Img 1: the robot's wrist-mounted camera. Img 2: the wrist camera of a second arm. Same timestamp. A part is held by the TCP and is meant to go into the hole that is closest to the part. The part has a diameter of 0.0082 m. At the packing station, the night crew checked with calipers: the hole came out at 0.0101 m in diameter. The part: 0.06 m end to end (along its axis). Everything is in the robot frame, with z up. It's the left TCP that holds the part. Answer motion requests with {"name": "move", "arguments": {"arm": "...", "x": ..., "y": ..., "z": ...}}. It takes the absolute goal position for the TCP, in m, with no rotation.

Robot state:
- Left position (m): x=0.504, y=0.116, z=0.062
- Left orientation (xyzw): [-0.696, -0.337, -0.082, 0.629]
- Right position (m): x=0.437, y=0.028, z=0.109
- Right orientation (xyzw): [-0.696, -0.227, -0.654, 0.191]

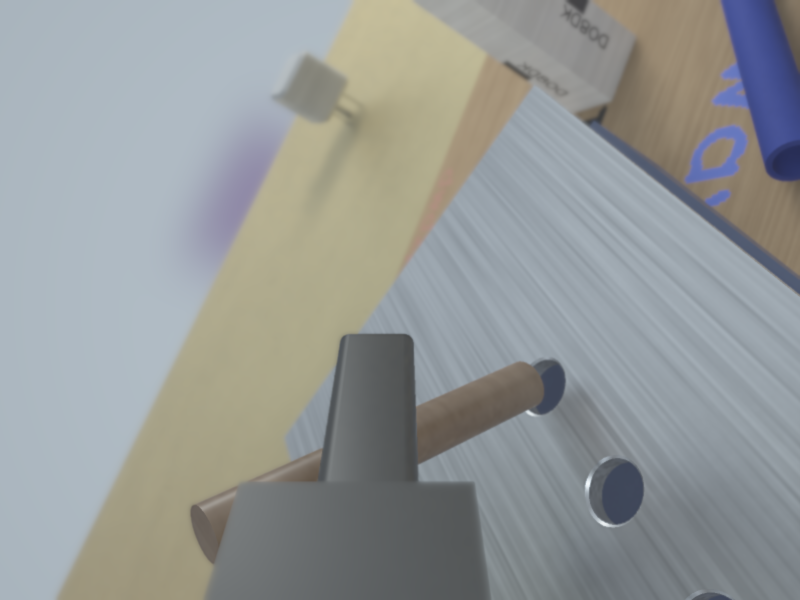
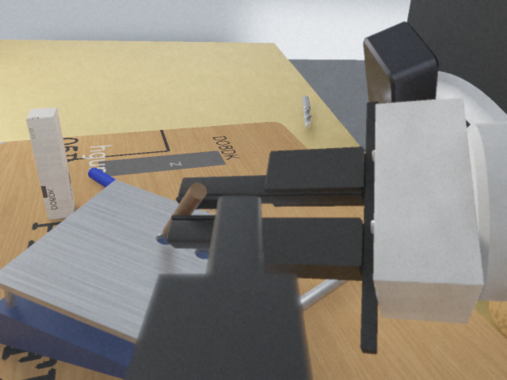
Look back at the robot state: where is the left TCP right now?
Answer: x=0.504, y=0.116, z=0.062
